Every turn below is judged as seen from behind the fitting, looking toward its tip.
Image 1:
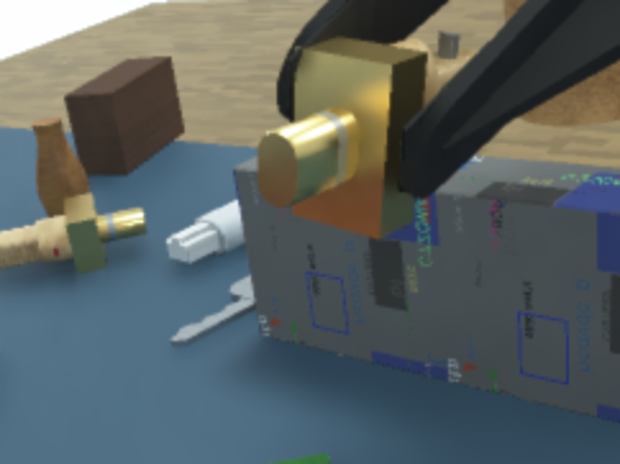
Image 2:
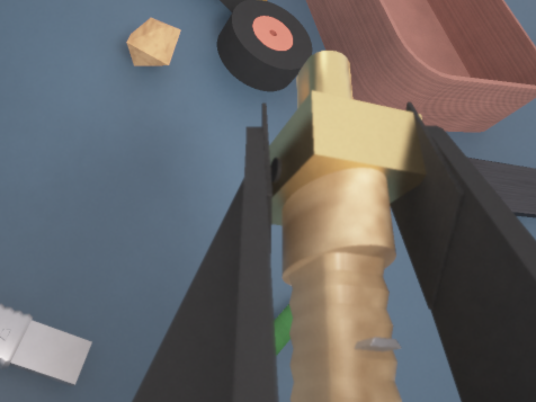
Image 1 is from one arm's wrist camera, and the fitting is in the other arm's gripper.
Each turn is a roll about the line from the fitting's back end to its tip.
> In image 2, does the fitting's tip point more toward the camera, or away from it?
Away

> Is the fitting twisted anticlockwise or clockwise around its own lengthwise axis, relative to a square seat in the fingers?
Clockwise

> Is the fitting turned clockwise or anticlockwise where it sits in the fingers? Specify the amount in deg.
Clockwise, 18°
